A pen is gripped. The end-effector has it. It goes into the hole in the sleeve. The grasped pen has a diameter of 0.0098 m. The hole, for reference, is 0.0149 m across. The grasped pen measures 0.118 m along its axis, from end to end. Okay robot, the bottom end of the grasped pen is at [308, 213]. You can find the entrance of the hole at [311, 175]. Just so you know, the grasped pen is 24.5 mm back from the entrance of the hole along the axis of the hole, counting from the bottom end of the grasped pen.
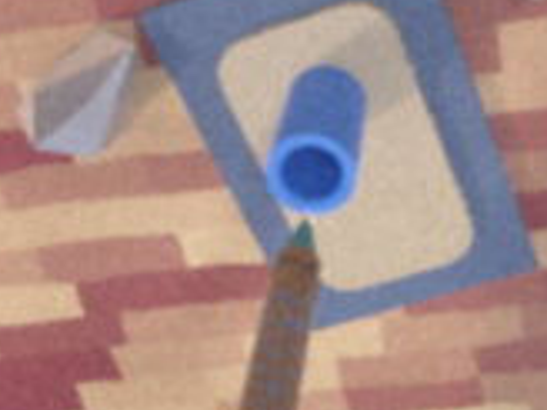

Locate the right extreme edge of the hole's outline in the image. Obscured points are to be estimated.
[342, 182]
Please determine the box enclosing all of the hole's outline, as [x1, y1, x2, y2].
[279, 147, 342, 202]
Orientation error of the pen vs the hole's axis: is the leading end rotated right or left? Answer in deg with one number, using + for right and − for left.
-0.1
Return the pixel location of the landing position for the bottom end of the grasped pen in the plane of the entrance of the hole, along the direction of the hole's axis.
[319, 160]
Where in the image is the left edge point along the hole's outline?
[280, 168]
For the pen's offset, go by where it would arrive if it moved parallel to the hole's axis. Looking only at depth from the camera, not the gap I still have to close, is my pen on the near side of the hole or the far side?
It's on the near side.
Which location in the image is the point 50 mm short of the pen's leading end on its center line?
[278, 359]
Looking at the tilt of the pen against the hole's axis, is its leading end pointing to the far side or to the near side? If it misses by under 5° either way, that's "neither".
neither
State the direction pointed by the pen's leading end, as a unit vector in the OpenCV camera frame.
[0.01, -0.54, 0.84]
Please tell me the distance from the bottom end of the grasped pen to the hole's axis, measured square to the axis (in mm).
4.6 mm
